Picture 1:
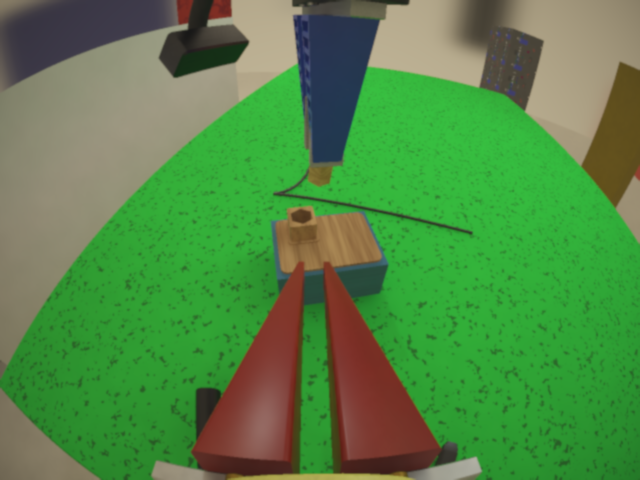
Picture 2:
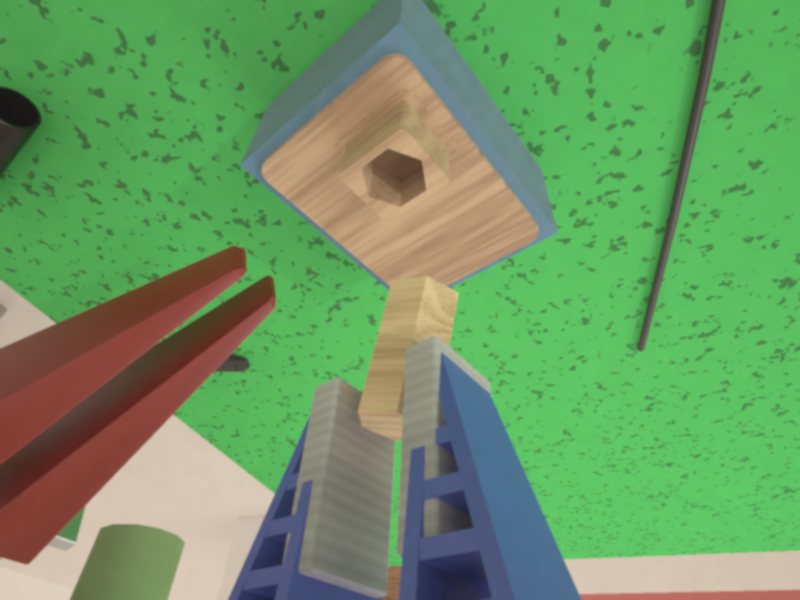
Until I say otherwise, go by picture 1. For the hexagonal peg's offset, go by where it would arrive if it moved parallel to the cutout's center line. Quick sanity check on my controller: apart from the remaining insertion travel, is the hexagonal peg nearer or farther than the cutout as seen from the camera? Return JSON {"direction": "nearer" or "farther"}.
{"direction": "farther"}
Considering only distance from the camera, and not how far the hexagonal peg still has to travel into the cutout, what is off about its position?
It is too far from the camera
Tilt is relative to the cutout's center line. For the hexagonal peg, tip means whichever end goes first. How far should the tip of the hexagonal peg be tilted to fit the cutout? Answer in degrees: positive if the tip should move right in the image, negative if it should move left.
+5°
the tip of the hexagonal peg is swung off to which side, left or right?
left
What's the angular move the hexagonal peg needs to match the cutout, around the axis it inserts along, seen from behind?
13 degrees counterclockwise
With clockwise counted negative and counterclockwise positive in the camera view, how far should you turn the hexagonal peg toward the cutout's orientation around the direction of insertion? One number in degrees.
+13°
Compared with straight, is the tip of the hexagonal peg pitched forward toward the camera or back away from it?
The tip is pitched back away from the camera.
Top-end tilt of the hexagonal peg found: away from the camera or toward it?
The top end is tilted 14° toward the camera.
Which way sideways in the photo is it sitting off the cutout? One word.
right
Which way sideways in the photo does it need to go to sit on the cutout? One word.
left
